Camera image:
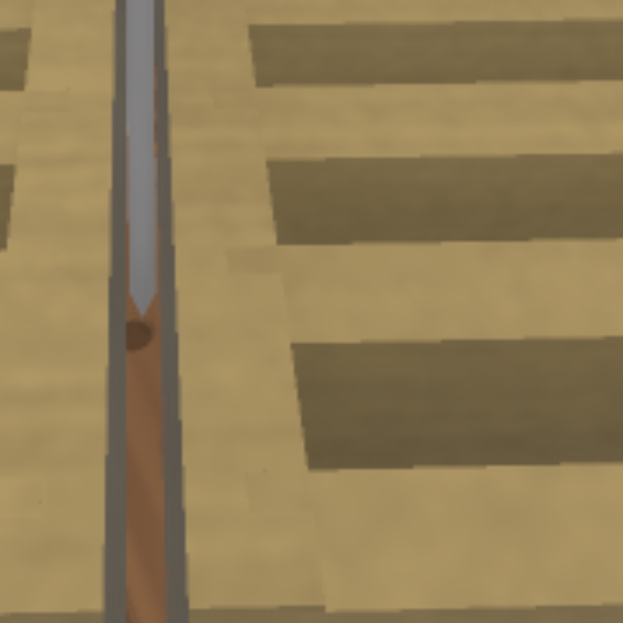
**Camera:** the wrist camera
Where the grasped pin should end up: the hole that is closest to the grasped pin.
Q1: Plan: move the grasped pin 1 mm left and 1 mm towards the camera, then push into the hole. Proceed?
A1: Not yet. That move goes the wrong way. Tilt the grasped pin's rear end 3 degrees left and 9 degrees away from the camera, pivoting on its lower end. Shift the grasped pin 1 mm left and 1 mm away from the camera. Then slide it straight in.

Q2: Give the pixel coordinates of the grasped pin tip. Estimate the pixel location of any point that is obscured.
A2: [142, 314]

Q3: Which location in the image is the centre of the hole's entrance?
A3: [132, 332]

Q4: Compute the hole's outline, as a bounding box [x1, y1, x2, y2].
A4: [114, 317, 151, 347]

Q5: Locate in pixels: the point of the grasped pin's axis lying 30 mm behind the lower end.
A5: [140, 42]

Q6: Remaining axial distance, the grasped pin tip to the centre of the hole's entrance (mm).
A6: 3 mm

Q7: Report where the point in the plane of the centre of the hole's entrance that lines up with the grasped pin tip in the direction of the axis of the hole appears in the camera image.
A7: [145, 345]

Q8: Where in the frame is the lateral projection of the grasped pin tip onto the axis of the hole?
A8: [129, 302]

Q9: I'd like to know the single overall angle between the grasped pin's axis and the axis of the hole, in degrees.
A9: 10 degrees
